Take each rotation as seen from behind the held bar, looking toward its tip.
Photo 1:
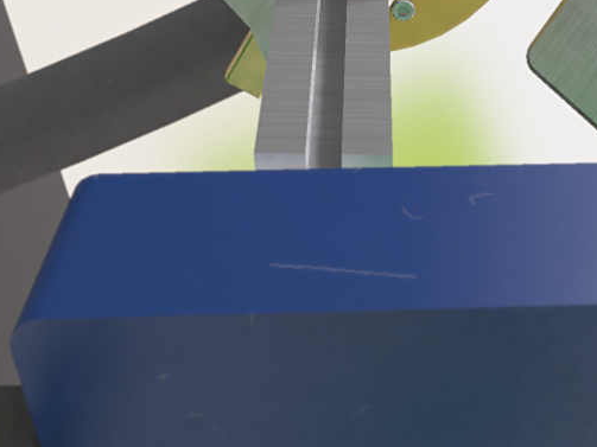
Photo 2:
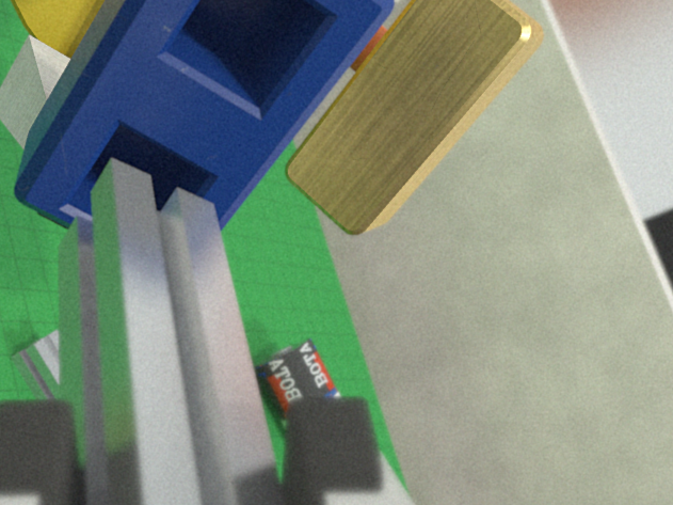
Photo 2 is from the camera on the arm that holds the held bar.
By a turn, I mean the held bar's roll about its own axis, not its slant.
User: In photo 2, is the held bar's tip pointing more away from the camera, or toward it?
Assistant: away

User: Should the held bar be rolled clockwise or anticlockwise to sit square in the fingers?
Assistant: anticlockwise

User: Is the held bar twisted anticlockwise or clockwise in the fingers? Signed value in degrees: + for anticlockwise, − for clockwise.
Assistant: -31

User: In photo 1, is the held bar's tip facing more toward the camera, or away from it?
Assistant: toward
